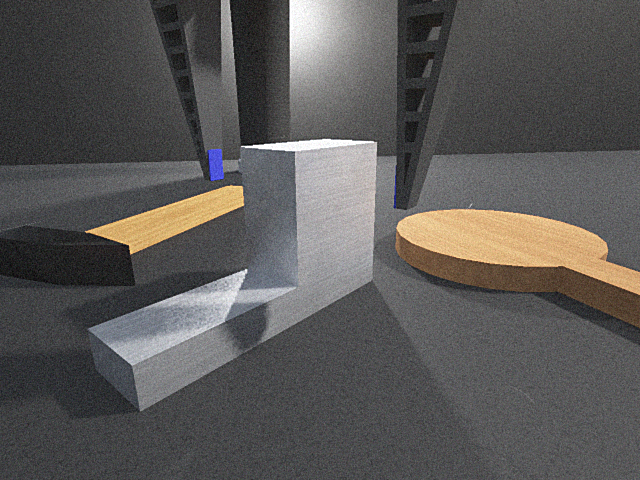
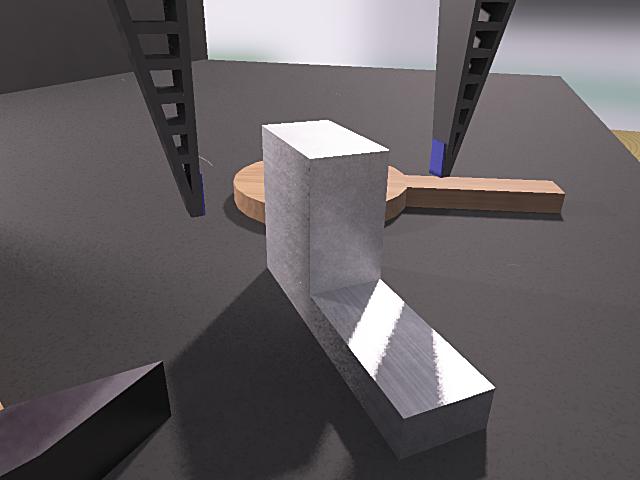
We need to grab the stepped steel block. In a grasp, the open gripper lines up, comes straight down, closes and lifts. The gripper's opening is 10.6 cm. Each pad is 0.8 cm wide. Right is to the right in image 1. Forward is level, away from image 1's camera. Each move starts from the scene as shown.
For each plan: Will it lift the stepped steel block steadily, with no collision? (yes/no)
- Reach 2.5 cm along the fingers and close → yes
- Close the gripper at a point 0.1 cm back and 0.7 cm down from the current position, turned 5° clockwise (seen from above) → yes
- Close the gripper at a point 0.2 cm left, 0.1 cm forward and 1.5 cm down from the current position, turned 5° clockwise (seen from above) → yes
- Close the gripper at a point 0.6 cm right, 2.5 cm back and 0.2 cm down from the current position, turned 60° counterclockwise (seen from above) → no
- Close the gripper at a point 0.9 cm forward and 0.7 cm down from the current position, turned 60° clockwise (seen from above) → no
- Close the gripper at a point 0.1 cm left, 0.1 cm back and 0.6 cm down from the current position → yes
